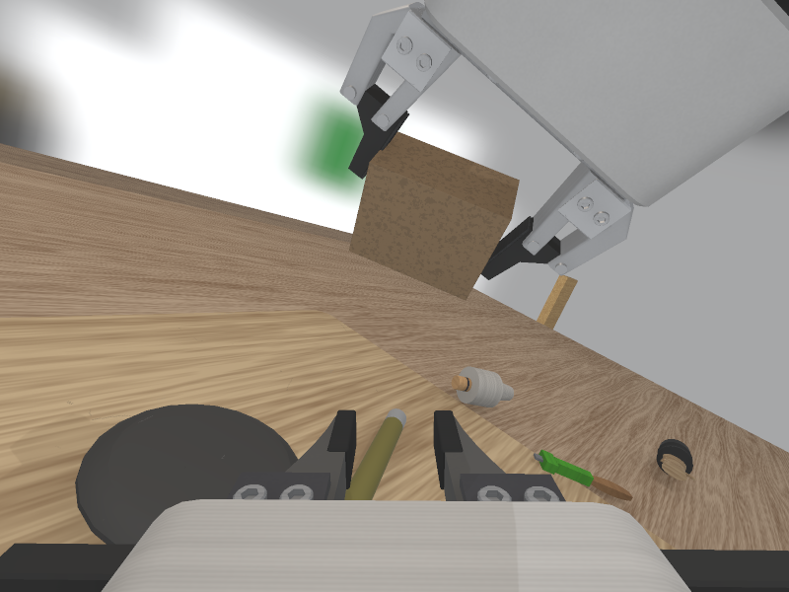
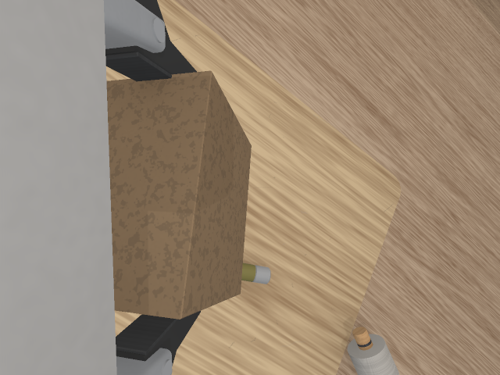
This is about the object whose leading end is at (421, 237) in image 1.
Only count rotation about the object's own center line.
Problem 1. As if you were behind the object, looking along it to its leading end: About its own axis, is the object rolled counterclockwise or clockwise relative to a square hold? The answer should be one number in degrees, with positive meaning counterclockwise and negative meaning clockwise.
-19

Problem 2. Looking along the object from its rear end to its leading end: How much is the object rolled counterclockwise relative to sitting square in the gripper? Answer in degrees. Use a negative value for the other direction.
-19

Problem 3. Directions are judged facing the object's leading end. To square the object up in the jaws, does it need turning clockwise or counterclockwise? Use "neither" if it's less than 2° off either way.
Clockwise

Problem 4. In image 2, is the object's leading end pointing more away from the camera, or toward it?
Away
